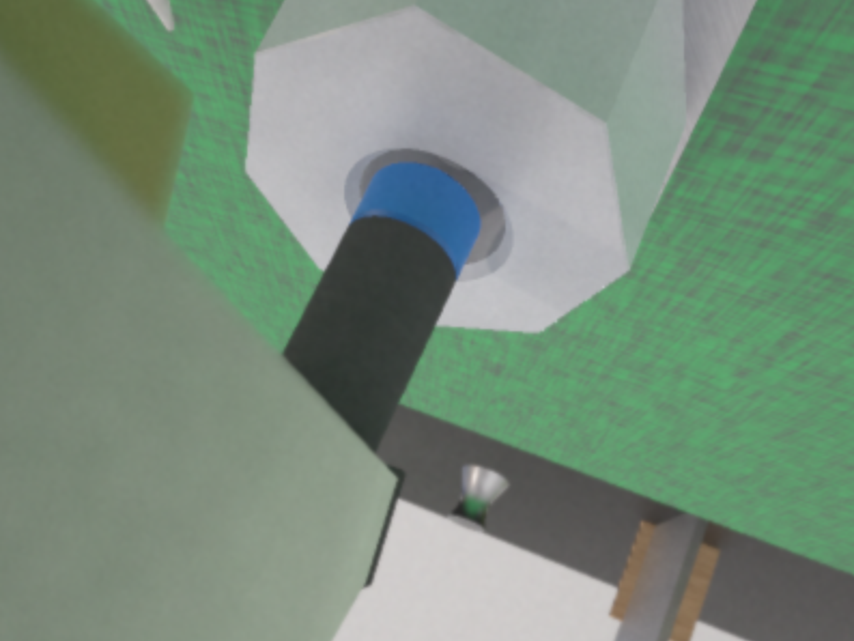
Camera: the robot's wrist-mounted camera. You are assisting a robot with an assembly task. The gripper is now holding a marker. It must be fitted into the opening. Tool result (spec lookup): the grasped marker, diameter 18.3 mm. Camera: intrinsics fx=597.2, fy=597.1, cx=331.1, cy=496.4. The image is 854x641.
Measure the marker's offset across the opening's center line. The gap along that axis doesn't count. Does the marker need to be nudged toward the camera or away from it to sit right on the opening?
Away from it
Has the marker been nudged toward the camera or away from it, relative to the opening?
Toward it
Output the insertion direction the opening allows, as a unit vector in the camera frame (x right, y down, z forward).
[0.41, -0.90, 0.17]
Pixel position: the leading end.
(426, 206)
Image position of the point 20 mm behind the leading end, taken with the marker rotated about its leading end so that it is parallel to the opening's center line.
(374, 316)
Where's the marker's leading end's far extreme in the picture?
(412, 235)
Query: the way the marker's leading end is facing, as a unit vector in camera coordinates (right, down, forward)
[0.43, -0.89, 0.16]
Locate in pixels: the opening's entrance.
(425, 222)
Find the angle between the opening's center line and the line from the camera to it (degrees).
55
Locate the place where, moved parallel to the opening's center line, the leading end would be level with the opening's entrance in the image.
(430, 197)
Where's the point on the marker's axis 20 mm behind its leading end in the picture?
(372, 315)
